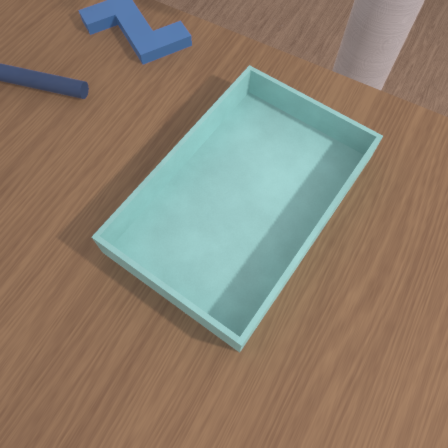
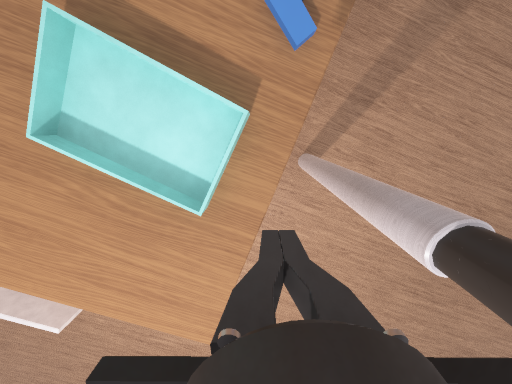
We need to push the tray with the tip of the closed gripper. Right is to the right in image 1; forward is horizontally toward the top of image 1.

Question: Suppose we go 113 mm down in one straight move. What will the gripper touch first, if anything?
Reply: Nothing
